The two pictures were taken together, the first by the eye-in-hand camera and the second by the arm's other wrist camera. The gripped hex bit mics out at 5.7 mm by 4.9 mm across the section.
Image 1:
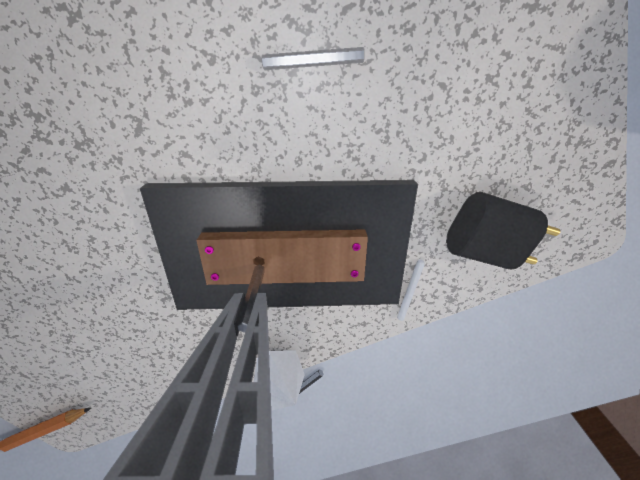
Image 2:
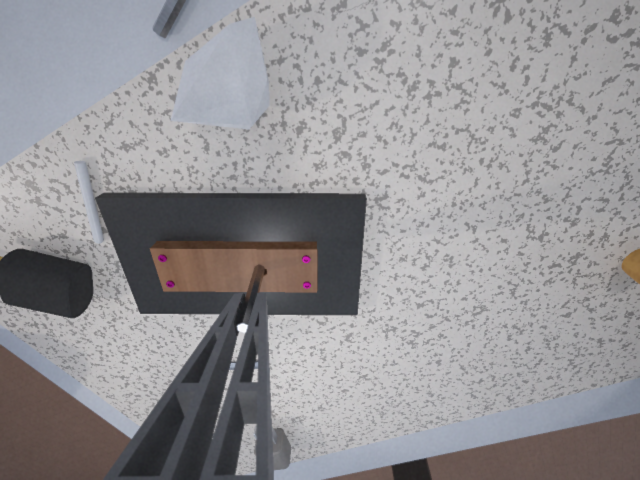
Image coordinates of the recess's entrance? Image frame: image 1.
[258, 261]
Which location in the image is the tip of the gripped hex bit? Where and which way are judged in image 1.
[259, 268]
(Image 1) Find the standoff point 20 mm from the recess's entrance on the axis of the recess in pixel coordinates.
[252, 285]
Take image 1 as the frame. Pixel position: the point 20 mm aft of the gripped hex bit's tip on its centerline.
[253, 293]
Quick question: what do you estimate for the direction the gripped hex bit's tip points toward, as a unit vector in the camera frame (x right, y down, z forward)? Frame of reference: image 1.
[-0.01, -0.49, 0.87]
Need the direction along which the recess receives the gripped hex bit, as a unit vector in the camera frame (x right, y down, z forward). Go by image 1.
[-0.04, -0.49, 0.87]
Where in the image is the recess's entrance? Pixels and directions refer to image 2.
[261, 271]
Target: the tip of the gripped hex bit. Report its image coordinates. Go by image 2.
[259, 268]
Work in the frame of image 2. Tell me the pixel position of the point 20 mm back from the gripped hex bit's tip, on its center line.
[253, 293]
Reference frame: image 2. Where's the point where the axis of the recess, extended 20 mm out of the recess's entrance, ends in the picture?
[254, 296]
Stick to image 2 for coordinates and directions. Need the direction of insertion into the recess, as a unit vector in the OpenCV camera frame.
[0.01, -0.50, 0.87]
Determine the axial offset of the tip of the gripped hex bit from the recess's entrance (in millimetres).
1
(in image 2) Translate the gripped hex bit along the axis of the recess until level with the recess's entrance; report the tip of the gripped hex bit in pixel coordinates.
[260, 266]
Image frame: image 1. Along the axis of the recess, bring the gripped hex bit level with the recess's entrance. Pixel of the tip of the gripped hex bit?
[260, 267]
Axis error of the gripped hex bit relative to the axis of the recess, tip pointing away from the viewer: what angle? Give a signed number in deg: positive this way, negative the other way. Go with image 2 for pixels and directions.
+0.5
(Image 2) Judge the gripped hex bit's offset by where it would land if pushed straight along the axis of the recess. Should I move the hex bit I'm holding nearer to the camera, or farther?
I should move it farther.
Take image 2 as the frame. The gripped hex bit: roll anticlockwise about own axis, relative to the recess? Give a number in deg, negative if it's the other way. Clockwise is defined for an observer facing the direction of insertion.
+0.1
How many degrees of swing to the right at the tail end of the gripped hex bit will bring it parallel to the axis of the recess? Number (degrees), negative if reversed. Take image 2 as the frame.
-1.3
